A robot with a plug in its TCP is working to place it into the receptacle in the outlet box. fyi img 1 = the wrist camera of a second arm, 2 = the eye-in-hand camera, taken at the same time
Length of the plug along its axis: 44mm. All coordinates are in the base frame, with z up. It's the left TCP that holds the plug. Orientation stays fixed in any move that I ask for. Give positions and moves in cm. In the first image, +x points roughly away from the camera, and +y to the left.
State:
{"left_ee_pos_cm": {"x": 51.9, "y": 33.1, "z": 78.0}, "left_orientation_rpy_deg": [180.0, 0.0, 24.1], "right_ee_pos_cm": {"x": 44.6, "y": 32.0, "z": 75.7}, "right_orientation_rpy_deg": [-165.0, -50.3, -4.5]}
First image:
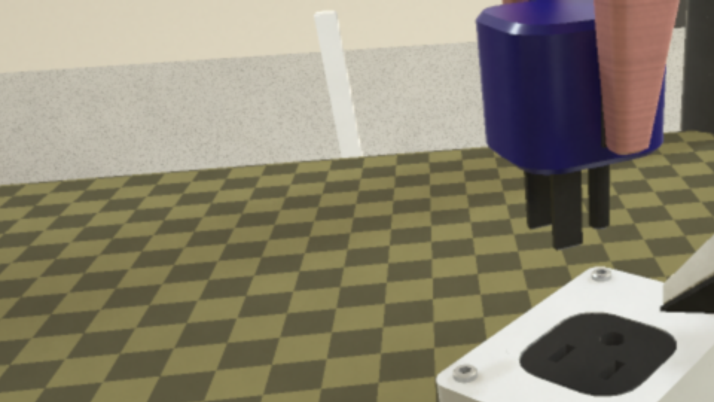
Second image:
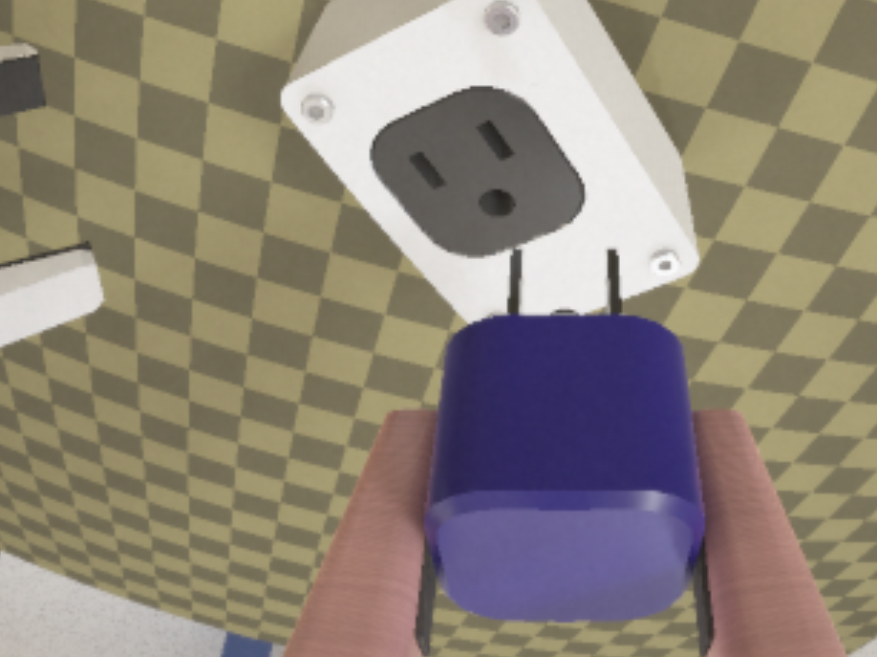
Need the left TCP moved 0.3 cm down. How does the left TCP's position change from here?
{"x": 0.0, "y": 0.0, "z": -0.3}
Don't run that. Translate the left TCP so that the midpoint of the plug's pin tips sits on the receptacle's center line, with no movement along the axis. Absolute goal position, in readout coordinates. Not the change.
{"x": 50.6, "y": 32.7, "z": 78.0}
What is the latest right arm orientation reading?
[-165.0, -50.3, -4.5]
